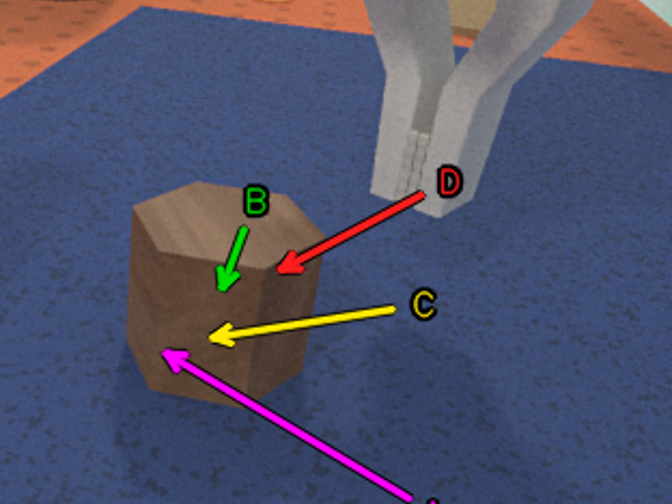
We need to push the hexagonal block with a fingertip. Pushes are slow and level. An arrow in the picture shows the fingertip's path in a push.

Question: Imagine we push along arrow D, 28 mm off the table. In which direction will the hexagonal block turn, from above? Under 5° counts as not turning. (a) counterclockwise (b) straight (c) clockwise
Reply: c
